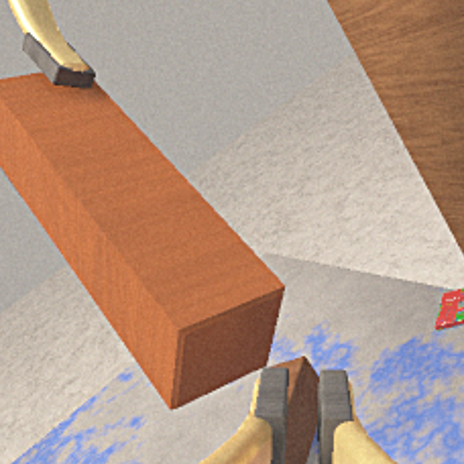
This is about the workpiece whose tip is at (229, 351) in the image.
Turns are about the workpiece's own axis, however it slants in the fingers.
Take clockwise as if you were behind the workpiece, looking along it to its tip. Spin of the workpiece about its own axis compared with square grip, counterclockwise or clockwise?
Clockwise
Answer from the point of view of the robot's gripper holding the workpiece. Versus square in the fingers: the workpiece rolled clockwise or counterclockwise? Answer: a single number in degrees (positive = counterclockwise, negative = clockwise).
-19
